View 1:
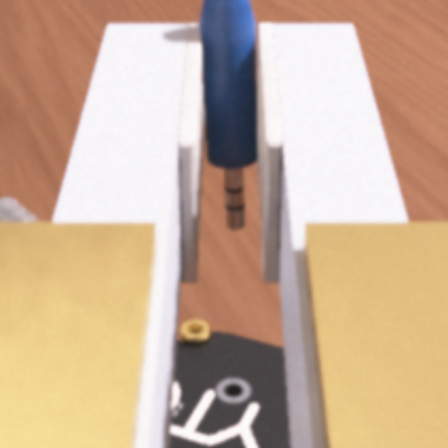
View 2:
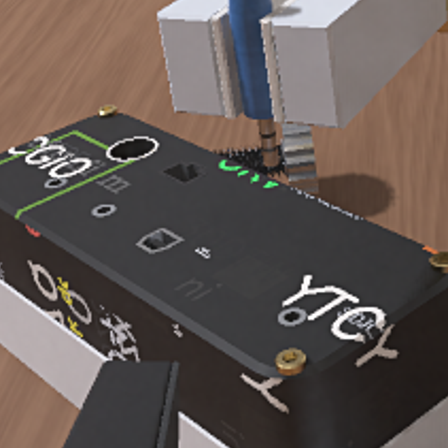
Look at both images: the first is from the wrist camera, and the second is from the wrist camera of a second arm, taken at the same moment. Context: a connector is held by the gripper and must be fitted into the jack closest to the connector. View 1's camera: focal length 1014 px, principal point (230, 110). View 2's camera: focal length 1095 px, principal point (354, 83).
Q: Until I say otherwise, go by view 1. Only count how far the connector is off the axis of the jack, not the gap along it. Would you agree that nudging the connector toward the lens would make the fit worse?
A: Yes
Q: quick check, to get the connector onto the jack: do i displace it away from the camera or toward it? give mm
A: away from the camera, 1 mm
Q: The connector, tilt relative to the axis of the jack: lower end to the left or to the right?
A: right
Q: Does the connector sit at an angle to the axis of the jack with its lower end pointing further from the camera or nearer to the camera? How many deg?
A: nearer, 3°
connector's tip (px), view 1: (236, 227)
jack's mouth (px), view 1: (233, 390)
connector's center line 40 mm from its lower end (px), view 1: (226, 14)
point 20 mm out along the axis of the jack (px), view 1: (233, 309)
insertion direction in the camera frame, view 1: [0.00, 0.89, 0.46]
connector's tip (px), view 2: (271, 164)
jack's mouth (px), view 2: (292, 316)
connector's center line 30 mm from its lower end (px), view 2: (255, 42)
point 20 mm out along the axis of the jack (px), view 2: (281, 243)
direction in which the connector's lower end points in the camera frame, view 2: [0.08, 0.89, 0.45]
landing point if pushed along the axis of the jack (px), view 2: (293, 313)
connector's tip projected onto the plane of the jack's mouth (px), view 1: (235, 395)
